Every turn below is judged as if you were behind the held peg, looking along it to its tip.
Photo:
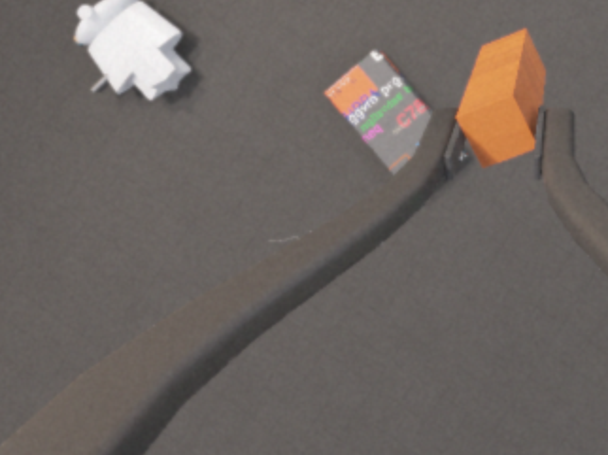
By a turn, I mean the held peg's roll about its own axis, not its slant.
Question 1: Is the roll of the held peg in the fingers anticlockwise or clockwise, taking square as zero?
anticlockwise
